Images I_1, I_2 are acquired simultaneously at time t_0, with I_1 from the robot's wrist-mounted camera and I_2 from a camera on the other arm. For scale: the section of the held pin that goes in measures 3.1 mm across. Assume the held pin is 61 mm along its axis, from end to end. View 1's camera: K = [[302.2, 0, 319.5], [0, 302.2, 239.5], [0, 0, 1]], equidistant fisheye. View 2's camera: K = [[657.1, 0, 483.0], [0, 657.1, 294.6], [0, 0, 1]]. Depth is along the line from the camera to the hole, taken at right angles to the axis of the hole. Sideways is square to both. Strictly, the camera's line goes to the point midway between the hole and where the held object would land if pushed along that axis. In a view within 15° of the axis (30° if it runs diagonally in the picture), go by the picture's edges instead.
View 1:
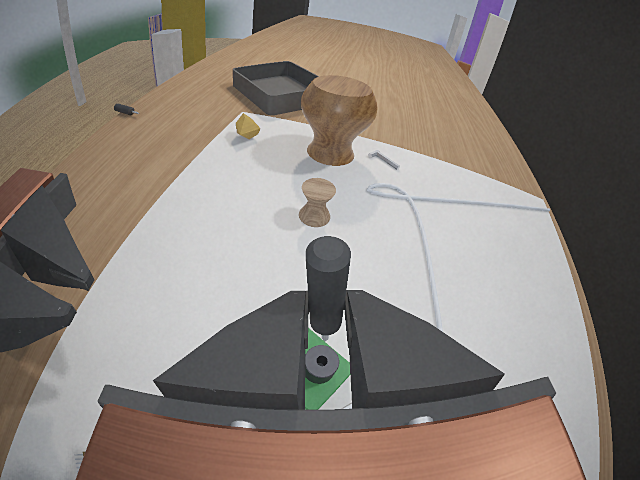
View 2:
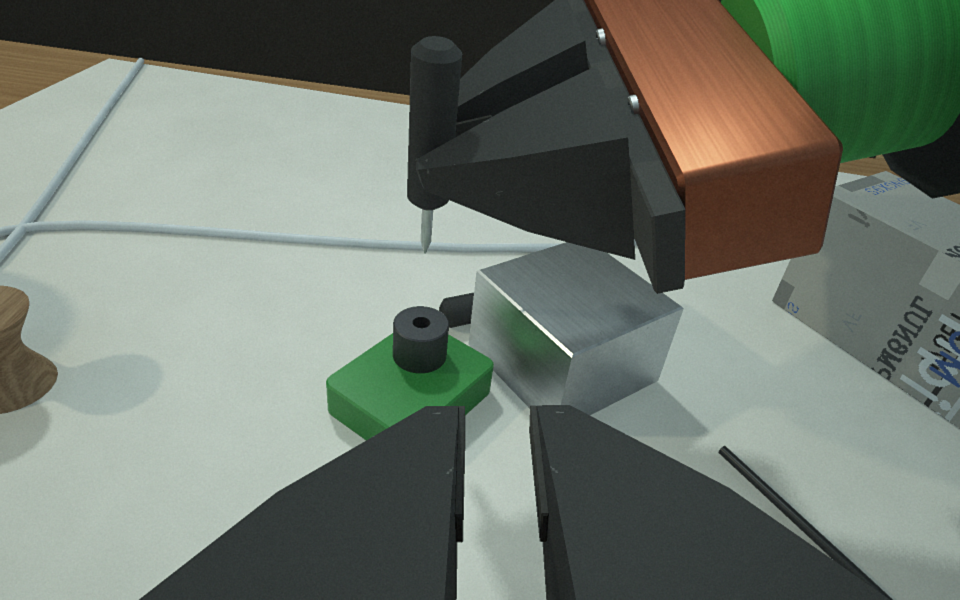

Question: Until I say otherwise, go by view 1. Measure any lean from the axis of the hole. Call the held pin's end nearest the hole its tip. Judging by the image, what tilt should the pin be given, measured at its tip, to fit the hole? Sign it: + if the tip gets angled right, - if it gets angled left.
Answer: -7°

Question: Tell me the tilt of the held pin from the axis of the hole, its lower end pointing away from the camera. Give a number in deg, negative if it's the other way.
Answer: 3

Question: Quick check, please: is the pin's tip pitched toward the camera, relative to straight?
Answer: No

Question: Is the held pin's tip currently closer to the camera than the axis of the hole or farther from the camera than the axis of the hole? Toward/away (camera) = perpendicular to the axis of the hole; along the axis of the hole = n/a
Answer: Closer

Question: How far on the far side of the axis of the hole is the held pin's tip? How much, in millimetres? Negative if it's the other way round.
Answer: -0.9

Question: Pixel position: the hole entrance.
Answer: (322, 360)

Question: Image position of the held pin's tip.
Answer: (325, 341)

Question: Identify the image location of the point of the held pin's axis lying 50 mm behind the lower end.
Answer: (327, 273)

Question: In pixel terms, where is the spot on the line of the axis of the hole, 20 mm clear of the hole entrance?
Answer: (328, 347)

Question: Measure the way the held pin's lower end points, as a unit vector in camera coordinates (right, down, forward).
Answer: [0.00, 0.65, 0.76]

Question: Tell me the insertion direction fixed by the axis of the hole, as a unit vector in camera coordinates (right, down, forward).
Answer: [-0.13, 0.64, 0.75]

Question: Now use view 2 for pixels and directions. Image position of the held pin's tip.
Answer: (425, 253)

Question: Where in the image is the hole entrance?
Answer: (421, 322)

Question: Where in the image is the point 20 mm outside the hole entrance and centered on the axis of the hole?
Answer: (424, 269)

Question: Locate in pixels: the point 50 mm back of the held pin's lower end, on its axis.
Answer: (434, 88)

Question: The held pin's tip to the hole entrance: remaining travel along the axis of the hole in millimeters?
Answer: 27.3 mm

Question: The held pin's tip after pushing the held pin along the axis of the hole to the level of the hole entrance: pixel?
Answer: (421, 327)

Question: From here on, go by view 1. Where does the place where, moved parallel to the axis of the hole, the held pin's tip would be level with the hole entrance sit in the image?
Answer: (317, 360)

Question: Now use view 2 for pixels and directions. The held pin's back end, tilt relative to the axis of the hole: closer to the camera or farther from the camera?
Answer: Closer

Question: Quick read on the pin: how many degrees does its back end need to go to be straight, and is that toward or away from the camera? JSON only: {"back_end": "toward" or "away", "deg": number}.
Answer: {"back_end": "away", "deg": 7}
